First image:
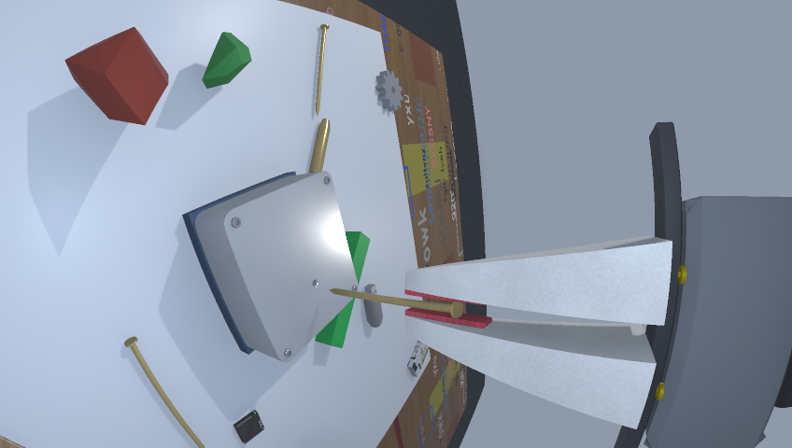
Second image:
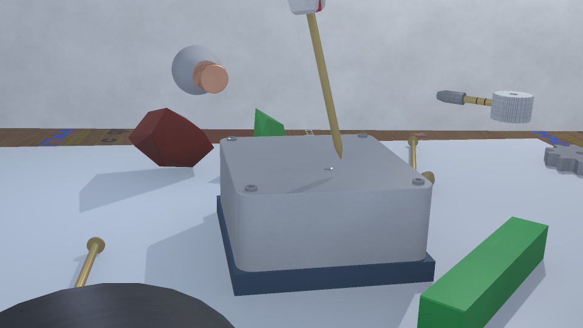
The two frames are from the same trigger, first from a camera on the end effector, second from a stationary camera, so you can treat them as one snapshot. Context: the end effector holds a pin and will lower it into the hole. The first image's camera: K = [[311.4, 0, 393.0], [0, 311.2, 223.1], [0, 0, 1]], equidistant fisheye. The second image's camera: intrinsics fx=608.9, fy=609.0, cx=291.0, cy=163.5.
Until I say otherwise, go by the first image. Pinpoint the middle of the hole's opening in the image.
(315, 283)
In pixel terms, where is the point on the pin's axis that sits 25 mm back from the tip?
(360, 295)
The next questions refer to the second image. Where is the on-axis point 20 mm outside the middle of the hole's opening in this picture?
(330, 118)
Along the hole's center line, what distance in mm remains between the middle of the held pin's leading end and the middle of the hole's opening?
5.5 mm
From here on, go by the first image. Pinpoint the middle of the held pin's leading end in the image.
(329, 290)
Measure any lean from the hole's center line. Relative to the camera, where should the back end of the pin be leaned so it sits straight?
Away from the camera
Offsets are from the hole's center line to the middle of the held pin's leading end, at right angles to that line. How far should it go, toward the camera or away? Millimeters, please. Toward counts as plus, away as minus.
+6.1 mm
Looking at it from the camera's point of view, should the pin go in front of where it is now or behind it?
front
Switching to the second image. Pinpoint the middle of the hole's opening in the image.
(328, 168)
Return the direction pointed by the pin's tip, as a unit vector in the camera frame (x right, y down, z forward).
[0.22, 0.96, 0.18]
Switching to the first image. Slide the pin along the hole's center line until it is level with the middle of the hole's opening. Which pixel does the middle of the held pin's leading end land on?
(321, 288)
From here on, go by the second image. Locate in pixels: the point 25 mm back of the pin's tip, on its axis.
(327, 94)
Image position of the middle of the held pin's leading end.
(341, 158)
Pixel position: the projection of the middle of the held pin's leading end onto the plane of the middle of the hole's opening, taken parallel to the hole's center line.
(340, 172)
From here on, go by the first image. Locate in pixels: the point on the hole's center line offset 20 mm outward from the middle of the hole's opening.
(345, 288)
